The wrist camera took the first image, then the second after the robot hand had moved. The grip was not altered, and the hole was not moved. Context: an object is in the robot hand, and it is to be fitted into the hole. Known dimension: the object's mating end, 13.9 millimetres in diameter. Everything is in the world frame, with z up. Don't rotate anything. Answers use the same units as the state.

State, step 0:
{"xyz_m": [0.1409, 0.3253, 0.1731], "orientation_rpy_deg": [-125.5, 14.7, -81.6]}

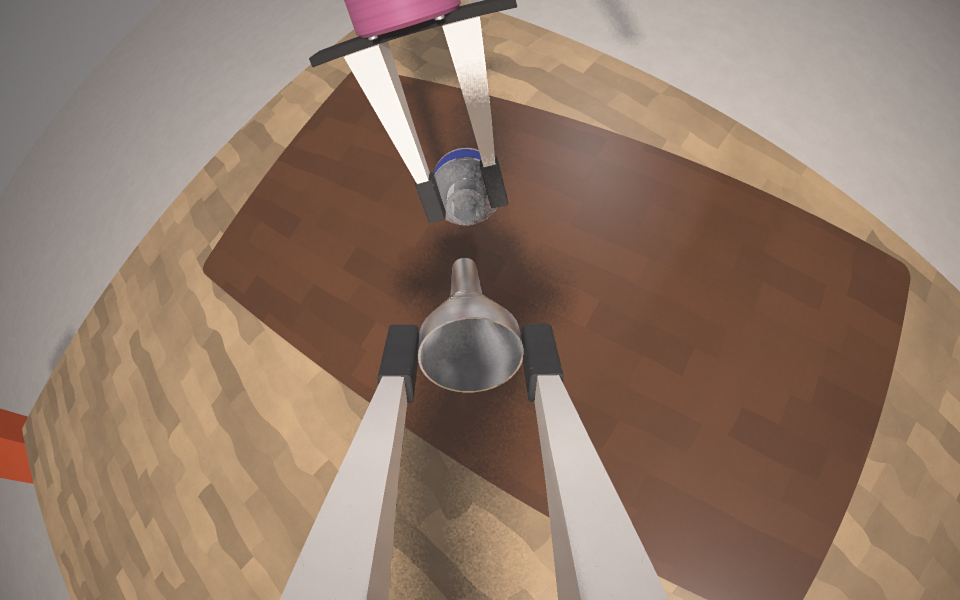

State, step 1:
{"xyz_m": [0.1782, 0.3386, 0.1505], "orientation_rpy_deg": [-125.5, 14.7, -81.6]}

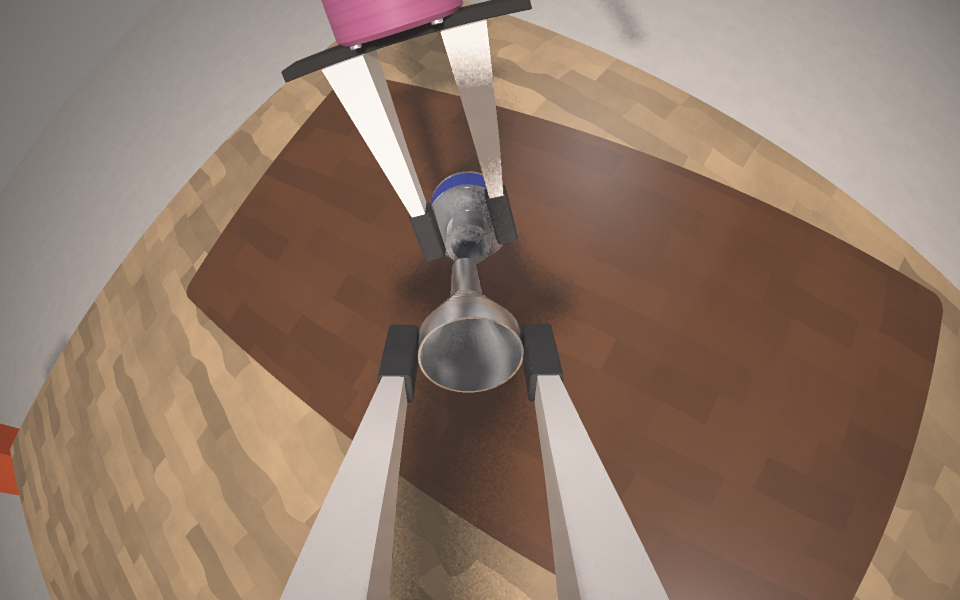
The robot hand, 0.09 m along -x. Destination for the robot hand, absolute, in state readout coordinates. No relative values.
[0.0882, 0.3386, 0.1505]
